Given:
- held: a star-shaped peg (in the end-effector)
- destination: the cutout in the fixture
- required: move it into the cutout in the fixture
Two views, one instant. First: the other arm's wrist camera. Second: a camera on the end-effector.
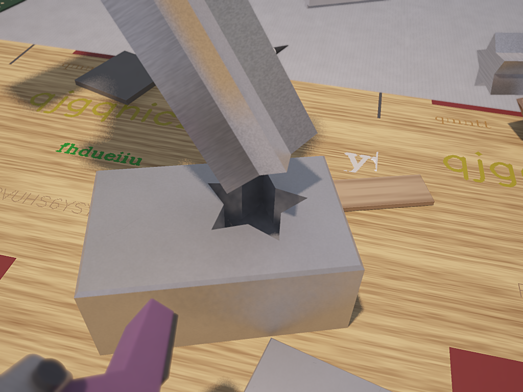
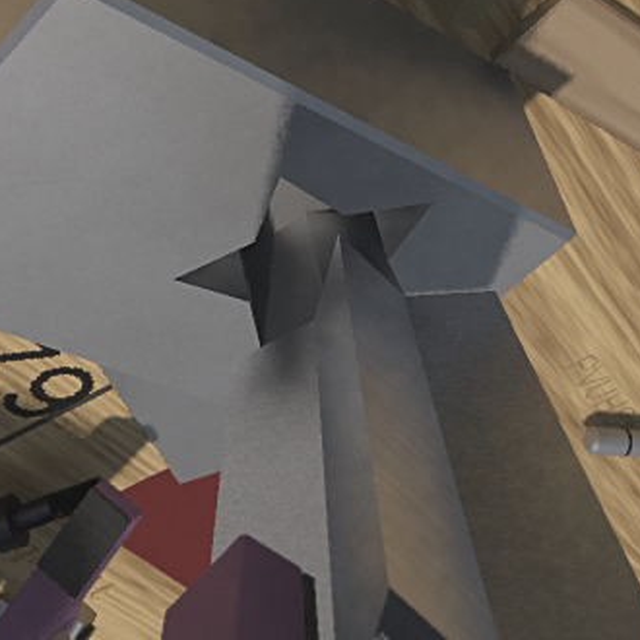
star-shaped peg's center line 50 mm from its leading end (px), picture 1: (190, 29)
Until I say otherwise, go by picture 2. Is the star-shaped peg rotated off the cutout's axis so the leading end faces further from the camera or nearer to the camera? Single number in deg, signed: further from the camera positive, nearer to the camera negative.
+35
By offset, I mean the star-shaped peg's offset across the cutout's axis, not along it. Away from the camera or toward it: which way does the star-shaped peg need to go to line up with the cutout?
toward
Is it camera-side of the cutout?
No.
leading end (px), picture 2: (375, 367)
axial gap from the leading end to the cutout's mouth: 18.4 mm
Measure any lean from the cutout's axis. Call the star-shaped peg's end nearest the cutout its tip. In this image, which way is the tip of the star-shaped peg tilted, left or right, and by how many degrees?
Right, 2 degrees
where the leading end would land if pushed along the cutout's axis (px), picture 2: (348, 267)
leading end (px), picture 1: (267, 159)
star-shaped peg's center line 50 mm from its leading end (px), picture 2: (405, 535)
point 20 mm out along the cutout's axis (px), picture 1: (254, 161)
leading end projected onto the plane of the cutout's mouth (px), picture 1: (265, 196)
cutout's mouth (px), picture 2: (313, 267)
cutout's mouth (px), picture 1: (254, 202)
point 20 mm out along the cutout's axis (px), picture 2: (339, 377)
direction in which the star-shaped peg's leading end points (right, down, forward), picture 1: [0.48, 0.78, 0.40]
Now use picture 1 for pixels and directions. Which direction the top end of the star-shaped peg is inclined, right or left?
It is inclined to the left.
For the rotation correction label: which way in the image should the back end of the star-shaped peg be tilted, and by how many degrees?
Right, 31°
